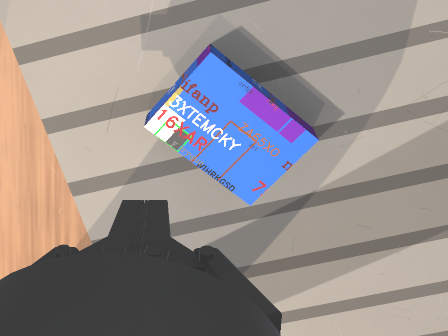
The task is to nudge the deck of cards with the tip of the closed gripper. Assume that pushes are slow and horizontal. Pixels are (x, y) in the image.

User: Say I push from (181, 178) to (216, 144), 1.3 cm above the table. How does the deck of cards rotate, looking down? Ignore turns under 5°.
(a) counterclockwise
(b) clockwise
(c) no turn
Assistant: c
